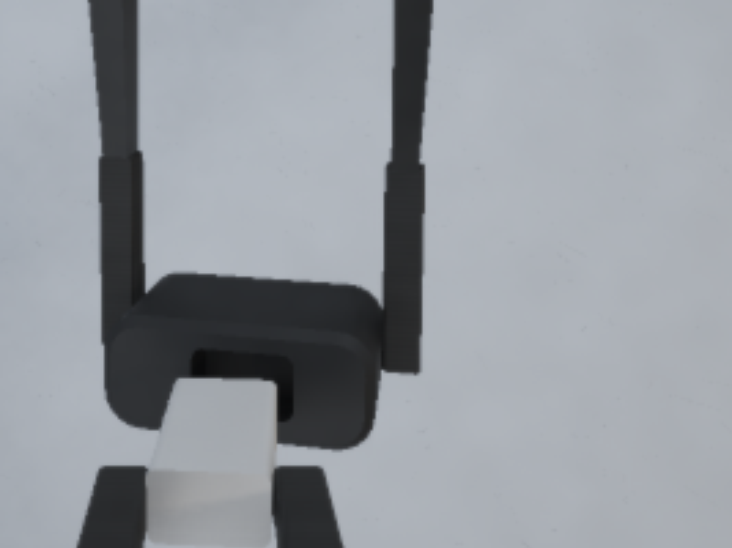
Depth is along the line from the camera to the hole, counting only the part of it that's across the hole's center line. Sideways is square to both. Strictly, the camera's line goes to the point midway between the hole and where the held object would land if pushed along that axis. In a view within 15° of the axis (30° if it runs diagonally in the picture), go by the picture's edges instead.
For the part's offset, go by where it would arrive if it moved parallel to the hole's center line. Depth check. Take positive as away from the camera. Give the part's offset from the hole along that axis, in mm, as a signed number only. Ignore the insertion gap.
+2.2
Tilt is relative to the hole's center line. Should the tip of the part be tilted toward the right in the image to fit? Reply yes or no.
yes
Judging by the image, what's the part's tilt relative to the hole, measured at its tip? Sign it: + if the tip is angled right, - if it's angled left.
-8°
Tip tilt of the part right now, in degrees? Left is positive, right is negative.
+8°
